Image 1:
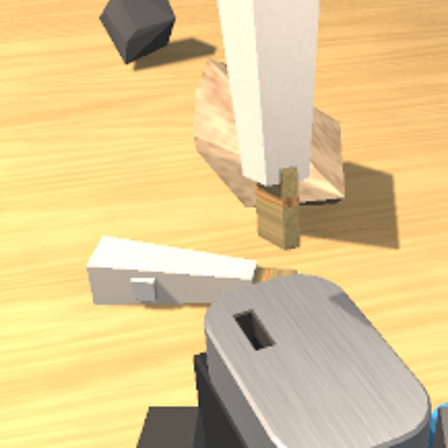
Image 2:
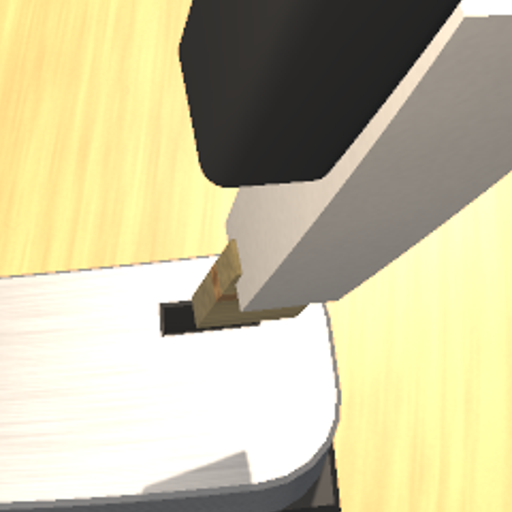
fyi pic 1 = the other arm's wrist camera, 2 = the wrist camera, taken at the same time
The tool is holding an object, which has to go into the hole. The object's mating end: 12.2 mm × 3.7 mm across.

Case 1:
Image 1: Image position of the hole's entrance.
(253, 329)
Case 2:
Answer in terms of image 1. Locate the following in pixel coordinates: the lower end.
(278, 241)
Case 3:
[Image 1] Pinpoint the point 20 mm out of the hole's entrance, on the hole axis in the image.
(249, 252)
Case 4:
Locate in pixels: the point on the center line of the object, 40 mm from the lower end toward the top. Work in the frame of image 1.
(269, 42)
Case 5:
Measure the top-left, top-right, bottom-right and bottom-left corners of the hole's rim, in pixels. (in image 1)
(234, 315), (251, 310), (273, 343), (256, 349)
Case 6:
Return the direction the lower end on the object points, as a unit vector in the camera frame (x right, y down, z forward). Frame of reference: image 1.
[0.03, 0.93, 0.38]
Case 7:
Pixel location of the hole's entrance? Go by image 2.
(209, 314)
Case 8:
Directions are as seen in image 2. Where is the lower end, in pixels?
(243, 308)
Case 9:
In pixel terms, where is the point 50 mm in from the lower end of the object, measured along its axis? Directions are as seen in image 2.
(427, 70)
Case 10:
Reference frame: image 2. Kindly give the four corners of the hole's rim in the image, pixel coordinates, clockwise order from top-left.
(162, 306), (254, 295), (257, 322), (164, 333)
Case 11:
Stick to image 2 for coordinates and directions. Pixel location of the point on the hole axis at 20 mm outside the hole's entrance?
(208, 244)
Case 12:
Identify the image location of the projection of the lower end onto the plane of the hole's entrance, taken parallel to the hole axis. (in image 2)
(240, 366)
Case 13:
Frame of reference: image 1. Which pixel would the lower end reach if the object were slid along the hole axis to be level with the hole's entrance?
(281, 310)
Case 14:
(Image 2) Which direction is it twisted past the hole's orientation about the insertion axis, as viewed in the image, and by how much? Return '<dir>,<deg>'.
counterclockwise,5
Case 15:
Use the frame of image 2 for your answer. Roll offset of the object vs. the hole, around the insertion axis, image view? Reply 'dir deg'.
ccw 5
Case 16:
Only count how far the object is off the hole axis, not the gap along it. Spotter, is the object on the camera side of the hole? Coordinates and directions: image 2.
Yes
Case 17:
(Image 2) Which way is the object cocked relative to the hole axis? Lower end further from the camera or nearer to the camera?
Further
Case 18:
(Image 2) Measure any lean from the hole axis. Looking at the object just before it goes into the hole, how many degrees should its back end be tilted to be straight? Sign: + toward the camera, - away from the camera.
-4°
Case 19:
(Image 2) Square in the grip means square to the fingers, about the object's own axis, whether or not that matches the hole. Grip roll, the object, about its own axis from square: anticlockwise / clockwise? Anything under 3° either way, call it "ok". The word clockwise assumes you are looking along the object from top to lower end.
ok
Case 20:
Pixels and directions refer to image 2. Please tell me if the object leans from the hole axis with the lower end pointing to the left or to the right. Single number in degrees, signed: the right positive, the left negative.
-15
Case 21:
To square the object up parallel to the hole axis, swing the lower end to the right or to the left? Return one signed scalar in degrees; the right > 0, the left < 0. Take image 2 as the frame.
15
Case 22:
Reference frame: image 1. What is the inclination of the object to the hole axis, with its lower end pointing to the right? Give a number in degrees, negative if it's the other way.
0
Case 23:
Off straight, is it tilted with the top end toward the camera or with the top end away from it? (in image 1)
Top away
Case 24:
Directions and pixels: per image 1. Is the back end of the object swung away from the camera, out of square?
Yes
